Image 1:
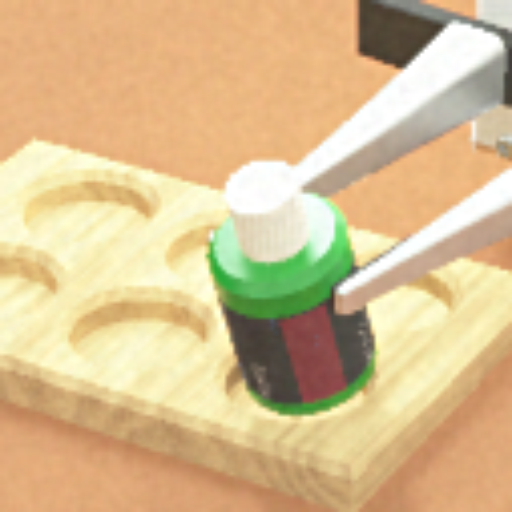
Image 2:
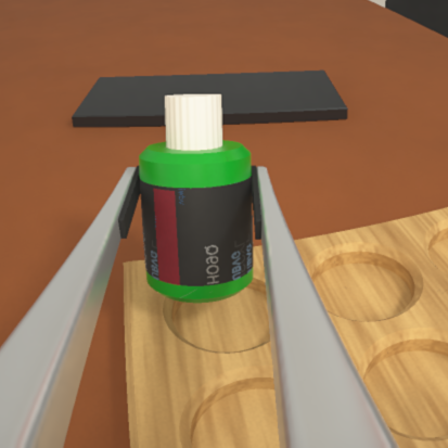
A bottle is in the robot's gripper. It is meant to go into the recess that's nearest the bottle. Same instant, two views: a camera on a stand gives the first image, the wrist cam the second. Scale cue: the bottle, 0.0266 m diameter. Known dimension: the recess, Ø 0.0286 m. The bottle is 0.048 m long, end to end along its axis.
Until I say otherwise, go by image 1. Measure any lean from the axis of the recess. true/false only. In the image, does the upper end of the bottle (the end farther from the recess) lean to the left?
true

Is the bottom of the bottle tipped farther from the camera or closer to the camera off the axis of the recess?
farther

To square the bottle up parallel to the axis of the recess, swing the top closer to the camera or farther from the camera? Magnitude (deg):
14.3° farther

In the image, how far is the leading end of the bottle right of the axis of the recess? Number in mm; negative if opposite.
3.2

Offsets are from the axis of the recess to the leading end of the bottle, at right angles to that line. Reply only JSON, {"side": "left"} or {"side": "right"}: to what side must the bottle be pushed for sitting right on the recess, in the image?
{"side": "left"}

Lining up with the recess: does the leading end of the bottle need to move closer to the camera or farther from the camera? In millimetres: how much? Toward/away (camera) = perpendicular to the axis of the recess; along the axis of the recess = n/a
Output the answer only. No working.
6.5 mm farther

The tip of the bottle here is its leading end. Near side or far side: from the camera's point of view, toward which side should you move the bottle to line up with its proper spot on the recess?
Far side
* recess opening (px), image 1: (295, 375)
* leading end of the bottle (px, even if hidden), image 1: (312, 371)
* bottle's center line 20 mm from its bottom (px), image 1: (291, 297)
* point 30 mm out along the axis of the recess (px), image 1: (297, 238)
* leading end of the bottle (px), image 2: (200, 283)
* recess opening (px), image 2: (227, 304)
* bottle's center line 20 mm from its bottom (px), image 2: (196, 208)
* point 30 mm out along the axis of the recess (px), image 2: (222, 209)
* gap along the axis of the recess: 5.0 mm
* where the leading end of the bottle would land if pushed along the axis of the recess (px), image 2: (201, 297)
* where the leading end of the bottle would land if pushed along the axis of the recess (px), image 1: (311, 393)
